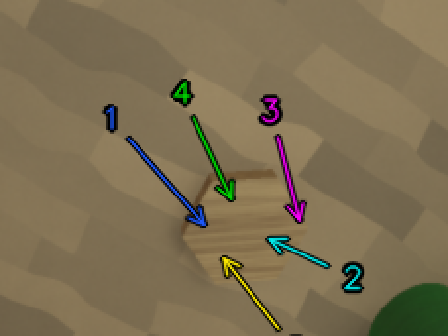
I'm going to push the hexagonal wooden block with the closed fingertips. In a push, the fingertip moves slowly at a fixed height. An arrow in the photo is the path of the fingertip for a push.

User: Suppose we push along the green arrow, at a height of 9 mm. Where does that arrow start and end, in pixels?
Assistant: From [193, 117] to [231, 198]

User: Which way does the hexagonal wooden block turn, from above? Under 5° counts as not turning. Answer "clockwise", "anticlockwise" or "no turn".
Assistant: no turn
